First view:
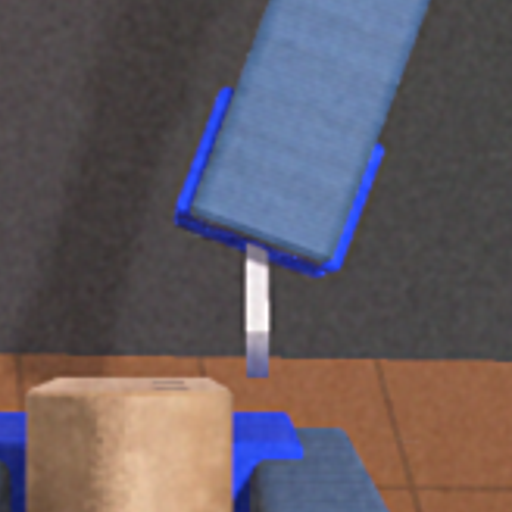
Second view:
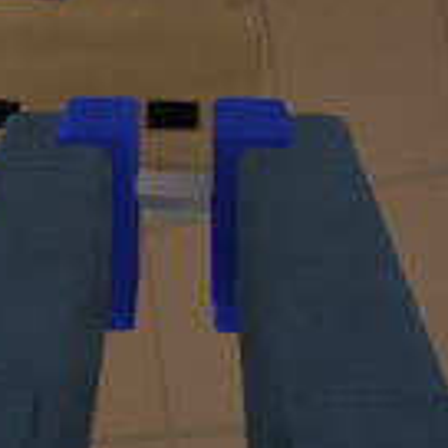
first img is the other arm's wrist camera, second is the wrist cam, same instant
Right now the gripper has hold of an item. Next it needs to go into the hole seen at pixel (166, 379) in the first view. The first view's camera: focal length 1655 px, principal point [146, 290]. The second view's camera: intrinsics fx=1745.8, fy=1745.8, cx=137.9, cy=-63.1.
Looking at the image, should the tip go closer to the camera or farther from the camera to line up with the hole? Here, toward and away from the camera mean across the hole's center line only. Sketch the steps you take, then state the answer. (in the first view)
Tip at [258, 377], hole at [166, 379]
Gap along the axis ≈ 0.2 mm
Pushed straight in, it lands at [258, 379]
Its miss has a component of 0.2 px farther from the camera
Scale that way ≈ 0.21 px/mm
Offset = 0.2 / 0.21 = 1.0 mm
Final answer: closer
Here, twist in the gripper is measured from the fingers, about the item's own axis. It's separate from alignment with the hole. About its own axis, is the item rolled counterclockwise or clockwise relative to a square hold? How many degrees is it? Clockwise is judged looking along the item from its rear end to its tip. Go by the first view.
4 deg clockwise
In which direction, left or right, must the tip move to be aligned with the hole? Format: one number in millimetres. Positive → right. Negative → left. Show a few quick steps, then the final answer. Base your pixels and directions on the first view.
Tip at [258, 377], hole at [166, 379]
Gap along the axis ≈ 0.2 mm
Pushed straight in, it lands at [258, 379]
Its miss has a component of 91.6 px right
Scale that way ≈ 8.92 px/mm
Offset = 91.6 / 8.92 = 10.3 mm
Final answer: -10.3
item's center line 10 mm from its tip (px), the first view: [257, 288]
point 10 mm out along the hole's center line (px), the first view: [166, 290]
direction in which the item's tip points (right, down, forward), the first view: [0.01, 1.00, -0.03]
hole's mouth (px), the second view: [172, 115]
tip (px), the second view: [176, 212]
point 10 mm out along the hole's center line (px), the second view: [172, 101]
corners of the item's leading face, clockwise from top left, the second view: [154, 199], [200, 203], [198, 226], [152, 222]
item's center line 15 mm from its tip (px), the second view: [175, 197]
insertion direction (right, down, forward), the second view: [0.03, 0.24, 0.97]
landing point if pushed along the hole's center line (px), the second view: [176, 212]
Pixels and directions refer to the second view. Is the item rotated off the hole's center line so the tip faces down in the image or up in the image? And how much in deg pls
0 deg
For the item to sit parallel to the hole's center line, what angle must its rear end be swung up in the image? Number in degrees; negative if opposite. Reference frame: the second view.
0
